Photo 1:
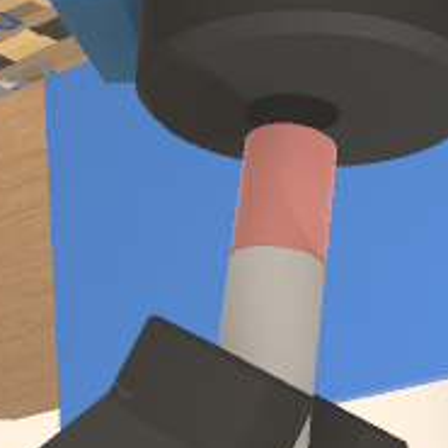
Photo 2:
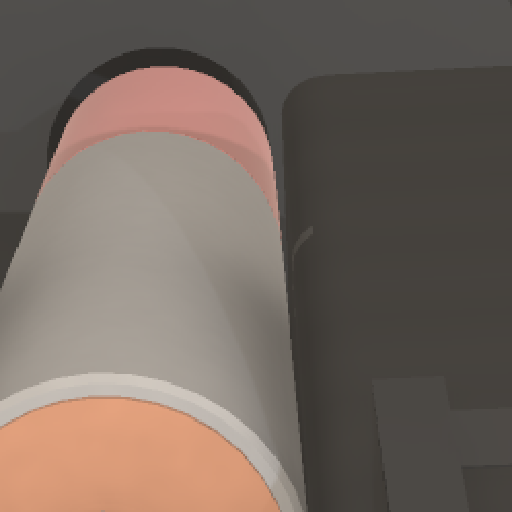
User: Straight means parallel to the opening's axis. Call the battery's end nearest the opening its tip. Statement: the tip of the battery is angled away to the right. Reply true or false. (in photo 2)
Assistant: true
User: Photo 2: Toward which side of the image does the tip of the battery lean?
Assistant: Right
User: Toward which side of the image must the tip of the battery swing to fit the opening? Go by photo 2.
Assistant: Left
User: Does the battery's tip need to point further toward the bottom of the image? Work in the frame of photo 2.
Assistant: Yes
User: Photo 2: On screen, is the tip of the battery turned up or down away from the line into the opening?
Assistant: up
